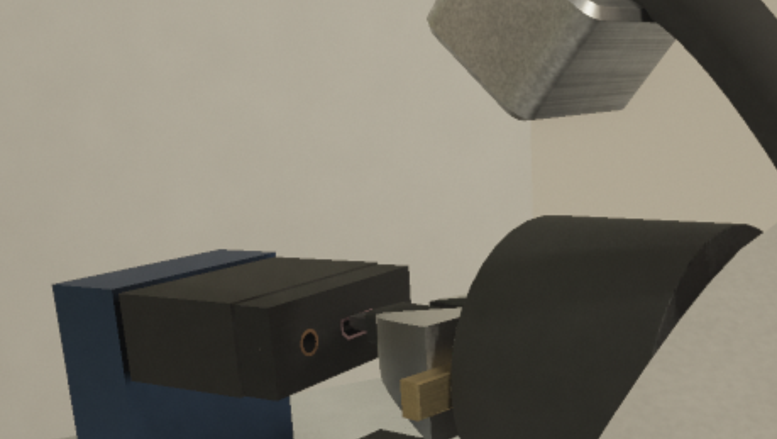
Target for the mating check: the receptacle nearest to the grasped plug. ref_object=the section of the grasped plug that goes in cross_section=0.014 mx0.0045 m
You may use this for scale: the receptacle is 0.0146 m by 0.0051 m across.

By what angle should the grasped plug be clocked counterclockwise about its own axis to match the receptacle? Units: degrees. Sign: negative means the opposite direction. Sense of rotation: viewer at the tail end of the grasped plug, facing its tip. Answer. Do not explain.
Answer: 0.1
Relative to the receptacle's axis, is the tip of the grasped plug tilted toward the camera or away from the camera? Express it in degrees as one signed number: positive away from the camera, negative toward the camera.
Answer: 11.6
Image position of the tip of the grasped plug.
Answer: [366, 318]
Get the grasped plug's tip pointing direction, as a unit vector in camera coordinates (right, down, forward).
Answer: [-0.75, -0.14, 0.65]
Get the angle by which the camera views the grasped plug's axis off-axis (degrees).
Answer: 42.6
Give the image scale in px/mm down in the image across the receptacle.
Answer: 3.2
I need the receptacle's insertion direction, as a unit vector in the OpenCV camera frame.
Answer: [-0.87, -0.09, 0.49]
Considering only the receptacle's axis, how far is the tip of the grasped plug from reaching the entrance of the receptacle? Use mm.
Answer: 3 mm
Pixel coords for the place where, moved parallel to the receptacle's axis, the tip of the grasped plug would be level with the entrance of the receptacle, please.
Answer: [357, 318]
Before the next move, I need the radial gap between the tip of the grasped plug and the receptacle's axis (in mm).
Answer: 2
